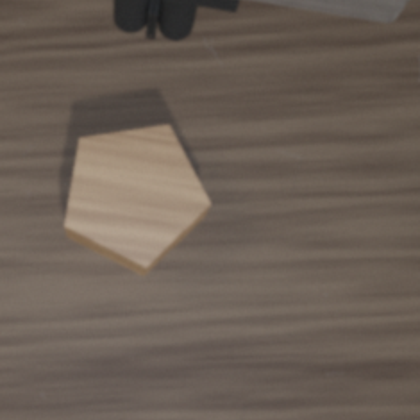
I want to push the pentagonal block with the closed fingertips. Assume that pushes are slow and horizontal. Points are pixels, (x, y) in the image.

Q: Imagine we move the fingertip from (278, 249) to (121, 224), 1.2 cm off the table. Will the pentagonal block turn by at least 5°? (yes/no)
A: yes

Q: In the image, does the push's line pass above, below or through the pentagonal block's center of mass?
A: Below it

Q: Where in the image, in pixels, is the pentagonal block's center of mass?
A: (133, 198)

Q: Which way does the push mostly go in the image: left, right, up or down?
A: left
